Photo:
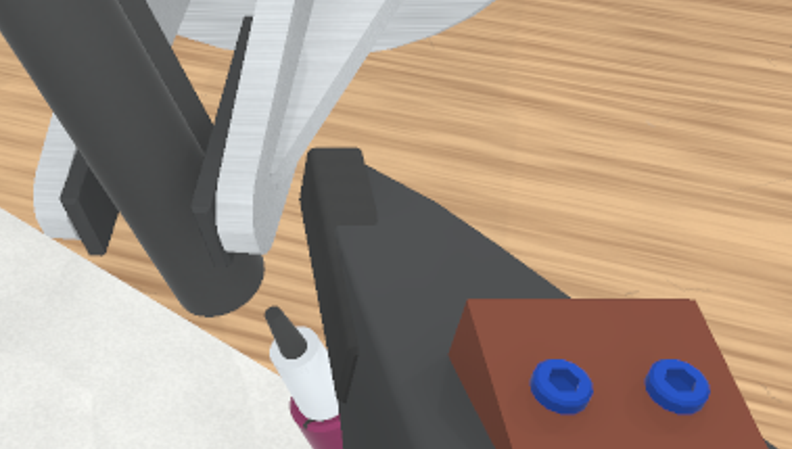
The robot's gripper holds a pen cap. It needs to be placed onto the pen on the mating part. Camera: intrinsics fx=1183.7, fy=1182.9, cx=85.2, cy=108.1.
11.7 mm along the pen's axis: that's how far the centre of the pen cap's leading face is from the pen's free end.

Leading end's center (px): (220, 278)
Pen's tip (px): (272, 312)
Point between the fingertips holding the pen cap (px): (144, 235)
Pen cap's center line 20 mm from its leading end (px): (155, 173)
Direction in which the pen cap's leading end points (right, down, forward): [0.43, 0.67, 0.60]
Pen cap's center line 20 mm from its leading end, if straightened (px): (149, 167)
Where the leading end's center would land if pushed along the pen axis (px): (257, 336)
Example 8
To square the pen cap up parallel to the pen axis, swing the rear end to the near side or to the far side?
Far side
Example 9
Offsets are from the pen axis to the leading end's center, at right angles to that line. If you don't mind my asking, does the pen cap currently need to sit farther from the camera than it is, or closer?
farther
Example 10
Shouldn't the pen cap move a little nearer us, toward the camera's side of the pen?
No
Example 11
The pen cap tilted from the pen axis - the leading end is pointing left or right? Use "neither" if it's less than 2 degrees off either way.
neither
